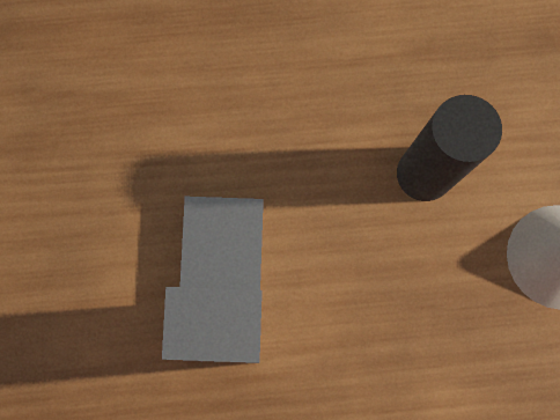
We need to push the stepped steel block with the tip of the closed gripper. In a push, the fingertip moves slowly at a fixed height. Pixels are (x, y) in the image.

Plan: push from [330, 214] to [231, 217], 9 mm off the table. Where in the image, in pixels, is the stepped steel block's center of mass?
[217, 308]

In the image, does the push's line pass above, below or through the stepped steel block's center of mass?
Above it

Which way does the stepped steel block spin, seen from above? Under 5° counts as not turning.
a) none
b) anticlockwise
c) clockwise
b
